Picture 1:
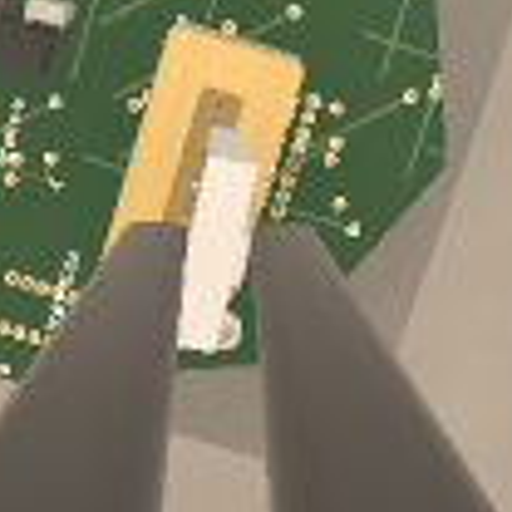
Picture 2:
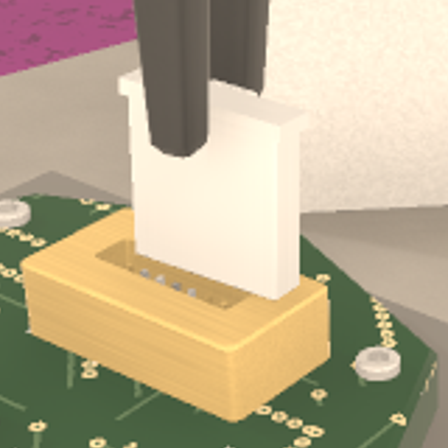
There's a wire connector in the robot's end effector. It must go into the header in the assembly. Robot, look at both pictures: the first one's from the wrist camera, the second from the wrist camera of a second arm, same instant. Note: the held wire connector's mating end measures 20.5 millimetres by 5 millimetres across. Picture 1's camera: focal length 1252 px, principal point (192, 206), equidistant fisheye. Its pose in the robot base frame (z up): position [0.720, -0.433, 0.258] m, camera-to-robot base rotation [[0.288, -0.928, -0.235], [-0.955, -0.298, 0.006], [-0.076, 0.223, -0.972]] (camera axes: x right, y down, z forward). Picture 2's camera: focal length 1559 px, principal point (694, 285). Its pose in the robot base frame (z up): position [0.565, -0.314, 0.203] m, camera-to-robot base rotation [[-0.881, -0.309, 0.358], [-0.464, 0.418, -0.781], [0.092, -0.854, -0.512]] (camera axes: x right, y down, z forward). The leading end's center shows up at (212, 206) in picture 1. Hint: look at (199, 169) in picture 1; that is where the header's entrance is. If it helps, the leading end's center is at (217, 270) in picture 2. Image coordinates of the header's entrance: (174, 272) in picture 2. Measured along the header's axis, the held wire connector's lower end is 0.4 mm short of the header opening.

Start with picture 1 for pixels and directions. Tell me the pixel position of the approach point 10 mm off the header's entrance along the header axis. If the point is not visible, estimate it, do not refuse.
(194, 185)
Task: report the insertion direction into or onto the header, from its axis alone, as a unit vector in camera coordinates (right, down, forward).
[0.08, -0.22, 0.97]
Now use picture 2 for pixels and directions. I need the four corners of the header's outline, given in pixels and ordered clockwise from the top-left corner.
(91, 255), (126, 237), (259, 290), (226, 310)
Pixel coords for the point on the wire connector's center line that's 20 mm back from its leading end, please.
(213, 116)
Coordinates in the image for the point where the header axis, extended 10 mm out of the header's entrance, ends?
(168, 199)
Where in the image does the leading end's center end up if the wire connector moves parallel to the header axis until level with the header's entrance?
(217, 272)
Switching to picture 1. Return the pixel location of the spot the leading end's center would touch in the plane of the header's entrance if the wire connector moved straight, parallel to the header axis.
(213, 205)
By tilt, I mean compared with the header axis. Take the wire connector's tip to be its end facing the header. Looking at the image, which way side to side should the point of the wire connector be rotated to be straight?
Right
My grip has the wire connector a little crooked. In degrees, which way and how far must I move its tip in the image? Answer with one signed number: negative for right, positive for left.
-3.0°
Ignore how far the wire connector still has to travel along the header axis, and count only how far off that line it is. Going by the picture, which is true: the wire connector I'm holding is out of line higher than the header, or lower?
lower
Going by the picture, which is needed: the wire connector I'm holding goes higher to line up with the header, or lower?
higher
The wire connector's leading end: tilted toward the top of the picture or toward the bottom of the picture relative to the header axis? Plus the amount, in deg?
Up, 1.3°
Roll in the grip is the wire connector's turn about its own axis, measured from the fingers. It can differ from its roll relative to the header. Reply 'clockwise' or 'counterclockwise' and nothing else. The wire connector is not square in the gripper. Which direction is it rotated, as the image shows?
clockwise
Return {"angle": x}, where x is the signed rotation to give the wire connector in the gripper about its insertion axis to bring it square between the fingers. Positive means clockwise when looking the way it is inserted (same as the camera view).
{"angle": -11.8}
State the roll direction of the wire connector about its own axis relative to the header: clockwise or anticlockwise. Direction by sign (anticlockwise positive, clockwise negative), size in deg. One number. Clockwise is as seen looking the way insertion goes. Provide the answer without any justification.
+4.7
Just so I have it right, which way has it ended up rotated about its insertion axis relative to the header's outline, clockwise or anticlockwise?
Anticlockwise
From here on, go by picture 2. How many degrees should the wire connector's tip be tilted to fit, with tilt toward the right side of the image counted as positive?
2.6°
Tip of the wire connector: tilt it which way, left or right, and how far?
2.6° to the right
